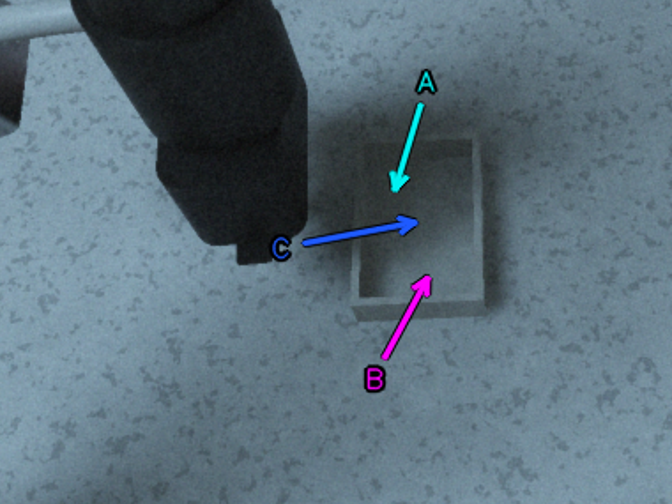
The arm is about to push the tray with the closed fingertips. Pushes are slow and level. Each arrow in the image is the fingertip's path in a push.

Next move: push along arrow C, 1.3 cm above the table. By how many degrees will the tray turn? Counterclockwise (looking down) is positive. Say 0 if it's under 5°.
0
